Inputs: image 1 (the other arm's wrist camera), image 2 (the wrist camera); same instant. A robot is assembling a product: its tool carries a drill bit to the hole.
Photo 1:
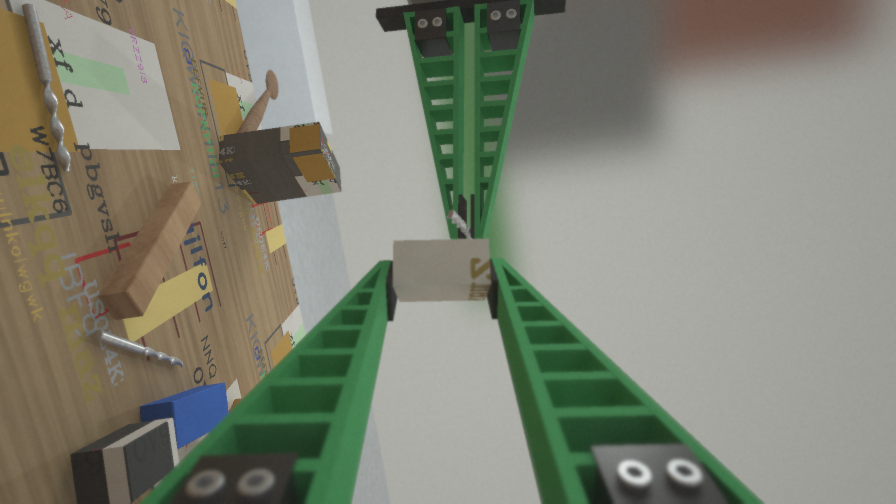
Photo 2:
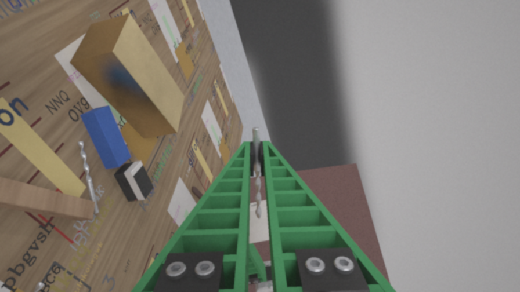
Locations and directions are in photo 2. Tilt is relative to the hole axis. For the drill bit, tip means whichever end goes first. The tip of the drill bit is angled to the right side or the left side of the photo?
It is angled to the left side.
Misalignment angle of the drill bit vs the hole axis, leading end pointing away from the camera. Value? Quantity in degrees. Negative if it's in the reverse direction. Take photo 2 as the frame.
12
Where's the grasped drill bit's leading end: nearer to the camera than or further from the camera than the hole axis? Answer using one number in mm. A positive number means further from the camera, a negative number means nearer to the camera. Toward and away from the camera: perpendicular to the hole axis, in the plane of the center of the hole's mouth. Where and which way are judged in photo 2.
-32.3
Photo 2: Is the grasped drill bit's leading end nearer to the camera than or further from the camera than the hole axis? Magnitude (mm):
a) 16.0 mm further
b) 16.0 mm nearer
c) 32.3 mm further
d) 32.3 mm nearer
d
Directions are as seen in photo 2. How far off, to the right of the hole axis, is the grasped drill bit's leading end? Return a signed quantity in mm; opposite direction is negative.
1.4
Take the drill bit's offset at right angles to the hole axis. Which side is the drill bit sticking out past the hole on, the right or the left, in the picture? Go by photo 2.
right
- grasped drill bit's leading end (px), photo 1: (450, 214)
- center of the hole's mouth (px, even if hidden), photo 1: (436, 285)
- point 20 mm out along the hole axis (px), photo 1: (437, 296)
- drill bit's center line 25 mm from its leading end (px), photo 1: (460, 224)
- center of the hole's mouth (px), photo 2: (253, 205)
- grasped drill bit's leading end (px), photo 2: (258, 217)
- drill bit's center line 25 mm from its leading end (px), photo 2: (257, 185)
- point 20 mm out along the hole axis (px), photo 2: (248, 182)
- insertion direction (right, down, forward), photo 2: [0.23, 0.96, 0.18]
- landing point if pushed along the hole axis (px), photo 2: (259, 220)
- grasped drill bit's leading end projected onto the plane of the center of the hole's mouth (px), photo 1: (450, 212)
